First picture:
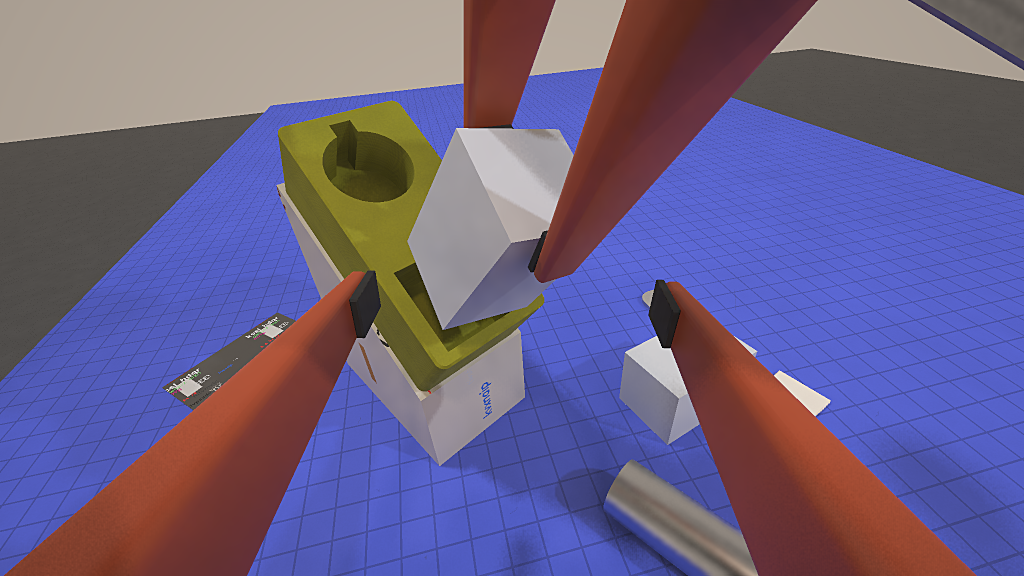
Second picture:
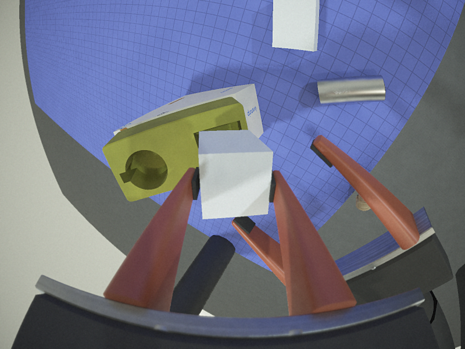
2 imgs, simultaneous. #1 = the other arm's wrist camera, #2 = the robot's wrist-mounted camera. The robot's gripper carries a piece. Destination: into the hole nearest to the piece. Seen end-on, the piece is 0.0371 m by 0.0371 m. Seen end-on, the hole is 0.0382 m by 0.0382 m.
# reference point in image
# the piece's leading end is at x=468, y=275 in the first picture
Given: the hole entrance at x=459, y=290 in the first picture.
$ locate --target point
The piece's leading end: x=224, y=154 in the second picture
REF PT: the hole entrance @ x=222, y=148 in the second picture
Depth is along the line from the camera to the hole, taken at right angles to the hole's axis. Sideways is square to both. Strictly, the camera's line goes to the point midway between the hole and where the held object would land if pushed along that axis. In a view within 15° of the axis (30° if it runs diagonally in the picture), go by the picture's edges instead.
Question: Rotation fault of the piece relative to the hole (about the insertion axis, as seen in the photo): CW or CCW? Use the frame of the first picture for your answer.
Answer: CW
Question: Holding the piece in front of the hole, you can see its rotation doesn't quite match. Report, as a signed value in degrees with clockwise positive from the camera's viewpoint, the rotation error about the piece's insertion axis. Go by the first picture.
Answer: +14 degrees
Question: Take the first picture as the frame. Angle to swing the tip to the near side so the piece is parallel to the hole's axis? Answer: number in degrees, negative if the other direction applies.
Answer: -5
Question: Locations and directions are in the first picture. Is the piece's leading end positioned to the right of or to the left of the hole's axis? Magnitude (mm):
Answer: Right, 0.1 mm
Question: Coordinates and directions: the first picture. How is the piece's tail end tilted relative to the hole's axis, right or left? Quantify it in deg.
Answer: Right, 2°
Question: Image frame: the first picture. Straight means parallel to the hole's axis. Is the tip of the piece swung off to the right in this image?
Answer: No.
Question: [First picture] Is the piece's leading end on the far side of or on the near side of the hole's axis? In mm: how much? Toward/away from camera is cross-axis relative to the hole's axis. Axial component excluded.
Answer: Far side, 0.2 mm
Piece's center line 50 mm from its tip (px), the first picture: x=527, y=193
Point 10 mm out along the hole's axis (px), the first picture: x=465, y=279
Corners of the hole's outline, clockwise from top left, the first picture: x=393, y=273, x=468, y=236, x=519, y=305, x=448, y=352
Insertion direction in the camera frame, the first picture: [-0.36, 0.41, 0.84]
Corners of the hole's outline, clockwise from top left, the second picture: x=193, y=133, x=239, y=120, x=248, y=161, x=206, y=173
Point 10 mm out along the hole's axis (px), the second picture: x=223, y=152
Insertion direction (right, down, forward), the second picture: [-0.17, -0.47, 0.87]
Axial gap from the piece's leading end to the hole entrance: 13.9 mm
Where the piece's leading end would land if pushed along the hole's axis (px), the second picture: x=222, y=147
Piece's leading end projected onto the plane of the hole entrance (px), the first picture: x=459, y=289
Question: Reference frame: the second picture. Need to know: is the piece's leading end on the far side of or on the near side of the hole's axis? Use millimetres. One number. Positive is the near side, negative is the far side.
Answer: 0.2
